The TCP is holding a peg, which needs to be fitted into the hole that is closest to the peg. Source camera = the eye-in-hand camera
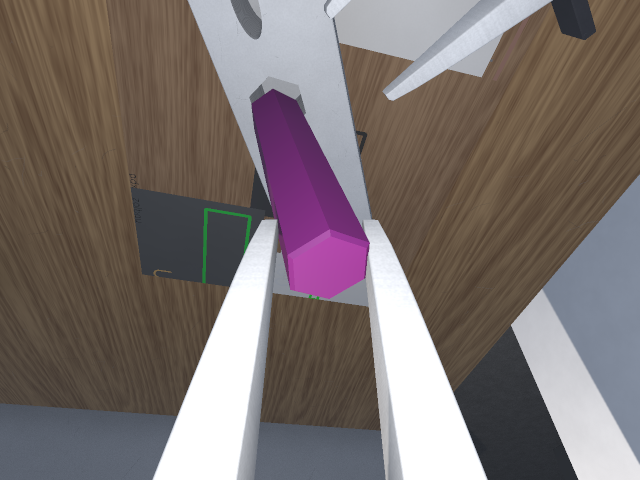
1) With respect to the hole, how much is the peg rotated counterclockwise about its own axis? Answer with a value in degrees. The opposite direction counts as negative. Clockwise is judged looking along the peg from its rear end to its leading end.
-13

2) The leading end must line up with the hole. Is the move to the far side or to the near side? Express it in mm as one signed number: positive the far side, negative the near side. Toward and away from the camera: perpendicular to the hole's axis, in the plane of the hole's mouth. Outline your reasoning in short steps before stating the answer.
Leading end at (274,113), hole at (277,105)
Gap along the axis ≈ 6.1 mm
Pushed straight in, it lands at (275,108)
Its miss has a component of 4.0 px to the far side
Scale that way ≈ 1.87 px/mm
Offset = 4.0 / 1.87 = 2.1 mm
Final answer: -2.1

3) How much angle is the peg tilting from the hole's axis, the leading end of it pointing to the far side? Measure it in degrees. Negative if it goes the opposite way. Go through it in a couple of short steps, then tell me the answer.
Leading end at (274,113)
50 mm back along its center line: (290,158)
If it were straight, that would be at (263,166)
The difference has a component of 12.7 px to the near side
At about 2.14 px/mm, that's 12.7 / 2.14 = 5.9 mm
Its rear end leans asin(5.9 / 50) = 7° that way, so its leading end points to the far side
Final answer: 7

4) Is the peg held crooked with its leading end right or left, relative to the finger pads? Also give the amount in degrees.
13° left

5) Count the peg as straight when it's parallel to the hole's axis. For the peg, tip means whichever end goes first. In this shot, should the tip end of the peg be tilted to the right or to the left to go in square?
It should be tilted to the right.

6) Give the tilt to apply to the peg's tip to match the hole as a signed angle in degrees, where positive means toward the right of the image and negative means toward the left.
+11°
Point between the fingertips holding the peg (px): (319,226)
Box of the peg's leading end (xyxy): [253, 91, 294, 134]
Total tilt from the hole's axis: 13°
